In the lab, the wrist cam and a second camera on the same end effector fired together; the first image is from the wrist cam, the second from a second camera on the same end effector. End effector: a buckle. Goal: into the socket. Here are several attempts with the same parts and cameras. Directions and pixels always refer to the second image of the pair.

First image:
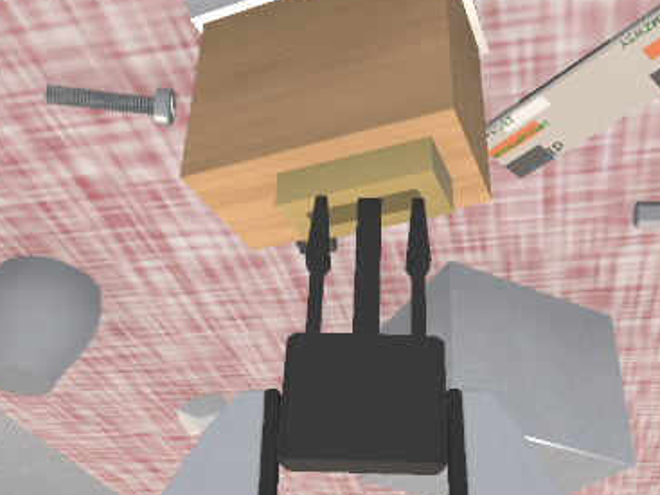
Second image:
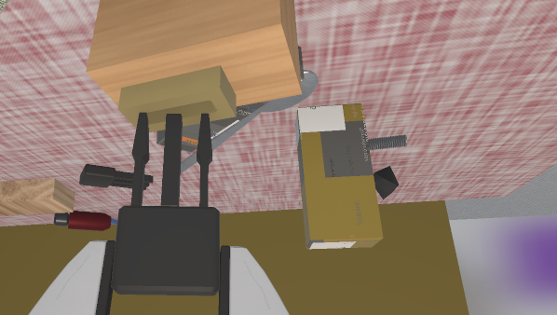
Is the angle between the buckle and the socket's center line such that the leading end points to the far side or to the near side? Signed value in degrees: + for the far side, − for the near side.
-2
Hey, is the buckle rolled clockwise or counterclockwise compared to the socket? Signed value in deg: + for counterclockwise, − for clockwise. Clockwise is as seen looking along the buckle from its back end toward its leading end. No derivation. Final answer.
-22
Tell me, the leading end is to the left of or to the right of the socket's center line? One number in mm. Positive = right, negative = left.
-1
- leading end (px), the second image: [174, 117]
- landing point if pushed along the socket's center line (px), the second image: [174, 116]

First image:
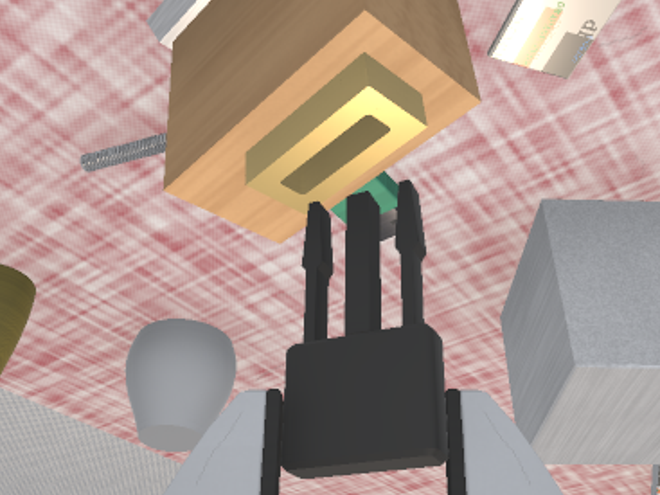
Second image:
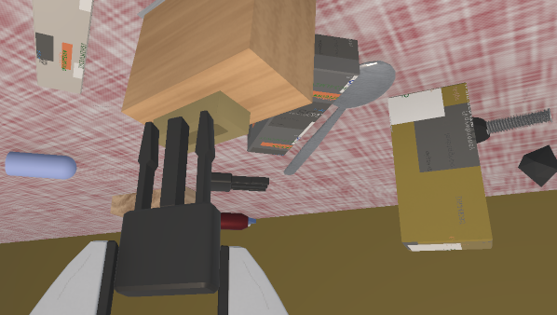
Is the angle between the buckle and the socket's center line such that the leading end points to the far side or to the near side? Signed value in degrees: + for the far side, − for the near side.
4
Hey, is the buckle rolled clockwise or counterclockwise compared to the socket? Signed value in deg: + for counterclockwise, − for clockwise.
-22
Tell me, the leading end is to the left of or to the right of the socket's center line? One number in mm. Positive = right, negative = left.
-6
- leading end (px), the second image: [179, 121]
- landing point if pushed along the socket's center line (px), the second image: [179, 117]

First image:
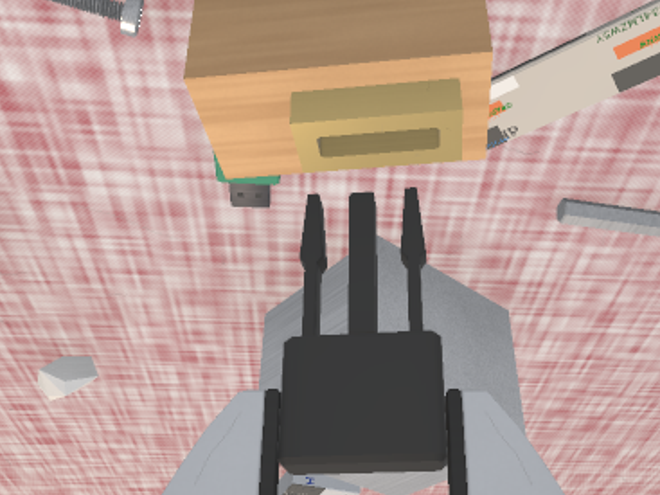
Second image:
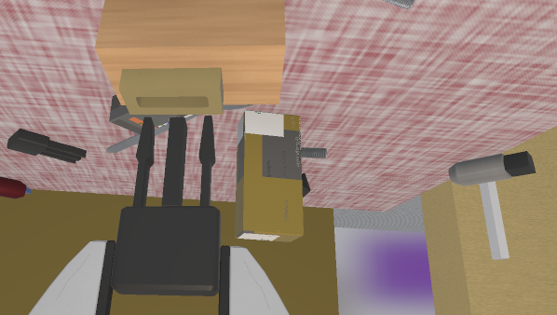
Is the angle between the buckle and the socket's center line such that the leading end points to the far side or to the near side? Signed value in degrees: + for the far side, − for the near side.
2
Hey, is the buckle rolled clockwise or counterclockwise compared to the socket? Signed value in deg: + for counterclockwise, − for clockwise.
1
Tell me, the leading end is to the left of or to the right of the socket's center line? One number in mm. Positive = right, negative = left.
3
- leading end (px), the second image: [178, 121]
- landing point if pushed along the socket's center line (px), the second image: [181, 94]

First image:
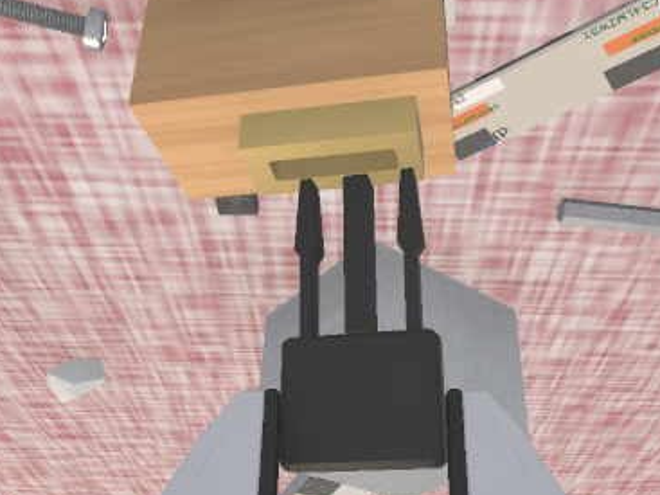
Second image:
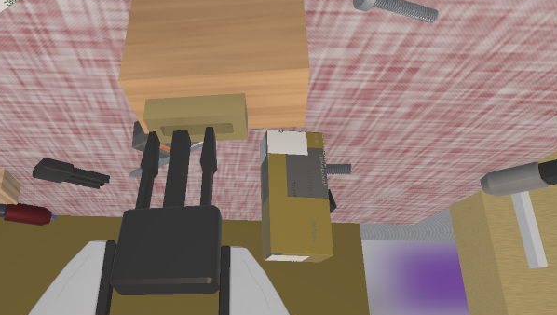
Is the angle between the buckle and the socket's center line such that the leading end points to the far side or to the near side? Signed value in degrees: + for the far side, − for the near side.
10
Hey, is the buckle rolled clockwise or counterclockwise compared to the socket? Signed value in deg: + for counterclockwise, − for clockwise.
2
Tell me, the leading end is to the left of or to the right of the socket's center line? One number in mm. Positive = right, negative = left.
-5
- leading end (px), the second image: [182, 135]
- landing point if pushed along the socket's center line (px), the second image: [183, 128]

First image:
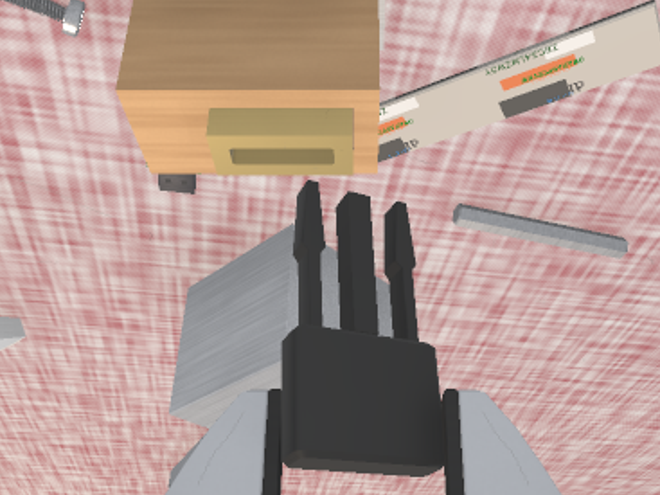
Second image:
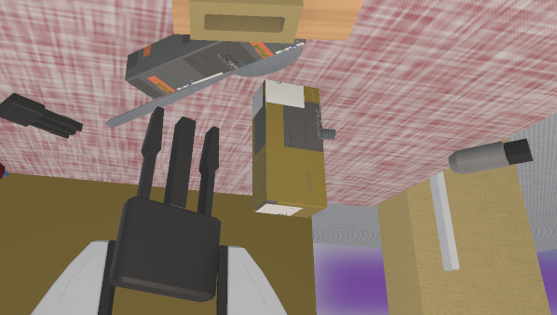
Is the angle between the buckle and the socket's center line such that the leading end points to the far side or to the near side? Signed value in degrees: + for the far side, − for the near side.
0
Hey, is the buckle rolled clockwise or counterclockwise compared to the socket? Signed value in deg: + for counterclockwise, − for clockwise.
-26
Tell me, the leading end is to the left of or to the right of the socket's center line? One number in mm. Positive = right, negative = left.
-17
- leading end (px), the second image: [185, 121]
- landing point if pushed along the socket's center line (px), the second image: [190, 62]

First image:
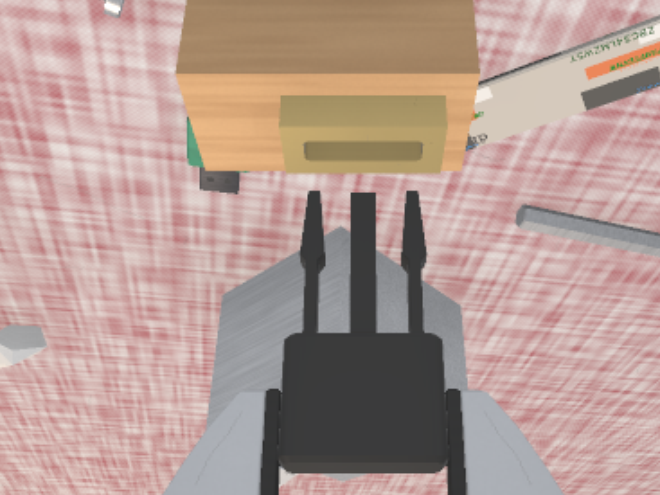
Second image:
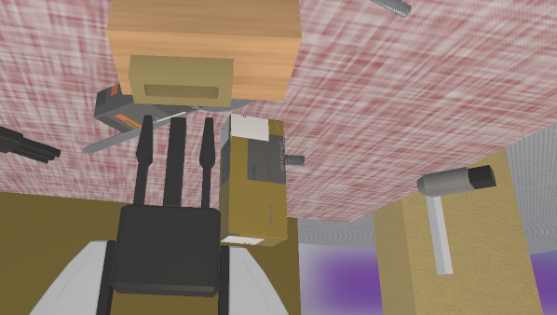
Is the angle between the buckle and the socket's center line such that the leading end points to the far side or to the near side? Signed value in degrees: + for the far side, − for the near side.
0
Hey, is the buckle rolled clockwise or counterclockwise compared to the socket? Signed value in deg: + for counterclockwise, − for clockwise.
0
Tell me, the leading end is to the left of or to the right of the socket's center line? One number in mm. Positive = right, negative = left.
0
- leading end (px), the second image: [178, 121]
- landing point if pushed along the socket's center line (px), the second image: [181, 91]
